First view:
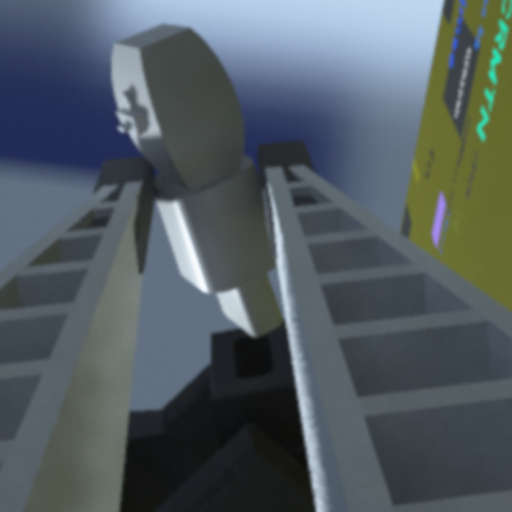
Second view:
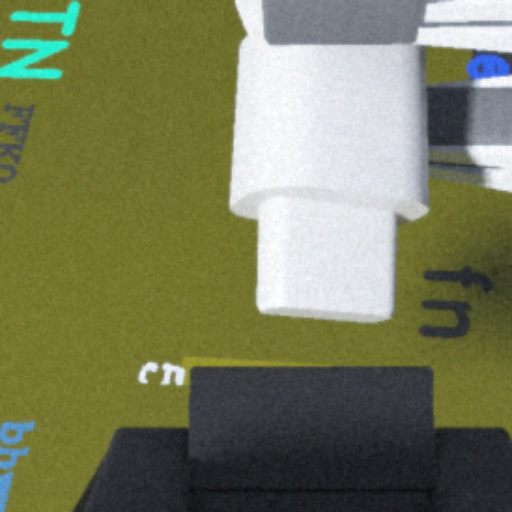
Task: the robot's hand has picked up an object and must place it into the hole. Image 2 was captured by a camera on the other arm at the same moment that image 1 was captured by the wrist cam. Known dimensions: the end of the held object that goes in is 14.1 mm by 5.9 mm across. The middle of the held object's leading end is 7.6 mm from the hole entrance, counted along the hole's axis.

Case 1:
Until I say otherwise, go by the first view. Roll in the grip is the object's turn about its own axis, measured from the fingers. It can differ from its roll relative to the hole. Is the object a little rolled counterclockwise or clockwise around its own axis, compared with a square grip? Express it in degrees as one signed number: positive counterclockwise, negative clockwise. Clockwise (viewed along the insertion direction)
24

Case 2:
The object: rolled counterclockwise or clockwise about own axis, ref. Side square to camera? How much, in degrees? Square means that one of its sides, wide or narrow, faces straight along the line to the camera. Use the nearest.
counterclockwise, 17°

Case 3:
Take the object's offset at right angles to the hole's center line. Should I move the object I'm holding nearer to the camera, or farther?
I should move it farther.

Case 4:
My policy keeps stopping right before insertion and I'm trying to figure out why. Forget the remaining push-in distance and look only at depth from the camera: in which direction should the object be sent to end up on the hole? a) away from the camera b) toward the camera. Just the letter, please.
a

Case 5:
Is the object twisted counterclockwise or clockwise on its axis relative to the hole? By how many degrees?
counterclockwise, 23°

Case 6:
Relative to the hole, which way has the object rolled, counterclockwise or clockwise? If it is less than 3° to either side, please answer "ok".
counterclockwise

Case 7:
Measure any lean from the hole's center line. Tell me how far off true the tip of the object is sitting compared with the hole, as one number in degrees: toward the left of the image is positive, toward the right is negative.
-9°

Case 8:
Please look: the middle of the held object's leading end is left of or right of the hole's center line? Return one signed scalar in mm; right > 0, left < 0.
1.3

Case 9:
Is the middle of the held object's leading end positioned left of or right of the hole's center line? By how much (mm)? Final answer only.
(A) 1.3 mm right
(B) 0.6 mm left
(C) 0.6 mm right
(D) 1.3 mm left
A

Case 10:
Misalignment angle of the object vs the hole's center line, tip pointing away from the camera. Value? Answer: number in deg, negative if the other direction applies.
1

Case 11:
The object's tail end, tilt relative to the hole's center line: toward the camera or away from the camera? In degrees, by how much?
toward, 1°

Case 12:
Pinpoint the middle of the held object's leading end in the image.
[253, 317]

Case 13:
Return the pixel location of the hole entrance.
[252, 355]

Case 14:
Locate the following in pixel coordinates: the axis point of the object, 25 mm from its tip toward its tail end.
[205, 184]

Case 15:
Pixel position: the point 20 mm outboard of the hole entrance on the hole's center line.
[232, 247]

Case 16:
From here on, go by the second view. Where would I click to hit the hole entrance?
[311, 383]

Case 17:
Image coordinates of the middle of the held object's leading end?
[326, 314]

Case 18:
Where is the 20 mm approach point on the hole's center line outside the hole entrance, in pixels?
[311, 193]

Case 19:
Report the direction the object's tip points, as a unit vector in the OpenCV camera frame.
[-0.02, 1.00, 0.01]

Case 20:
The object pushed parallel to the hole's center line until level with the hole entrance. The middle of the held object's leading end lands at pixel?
[326, 386]

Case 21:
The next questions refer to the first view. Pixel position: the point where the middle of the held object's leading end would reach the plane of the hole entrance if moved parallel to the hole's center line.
[261, 358]

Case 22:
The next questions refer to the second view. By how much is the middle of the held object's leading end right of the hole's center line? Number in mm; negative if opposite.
1.5

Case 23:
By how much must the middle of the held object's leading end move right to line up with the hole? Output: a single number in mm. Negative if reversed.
-1.5
